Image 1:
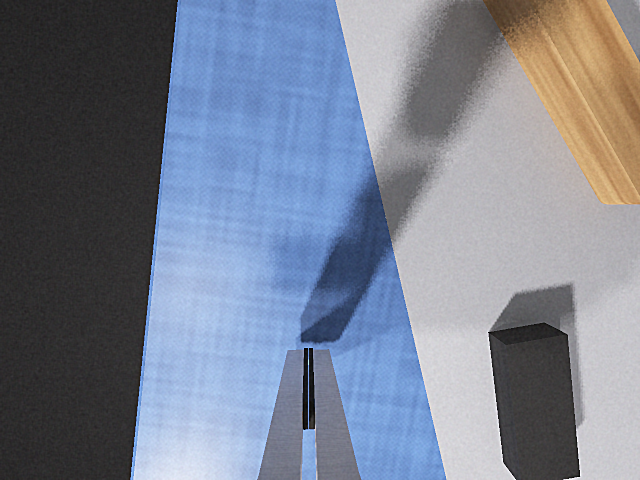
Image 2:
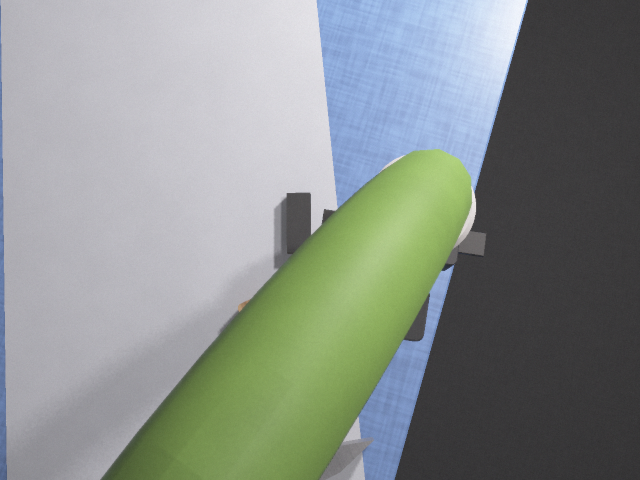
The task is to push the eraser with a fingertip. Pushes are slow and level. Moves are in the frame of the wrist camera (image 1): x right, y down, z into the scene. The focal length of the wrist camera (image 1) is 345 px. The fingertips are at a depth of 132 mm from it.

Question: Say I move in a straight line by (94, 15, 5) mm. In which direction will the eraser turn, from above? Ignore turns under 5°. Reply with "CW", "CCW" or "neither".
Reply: CW

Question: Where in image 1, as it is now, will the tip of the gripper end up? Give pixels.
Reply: (546, 391)

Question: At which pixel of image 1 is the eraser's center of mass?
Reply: (533, 402)
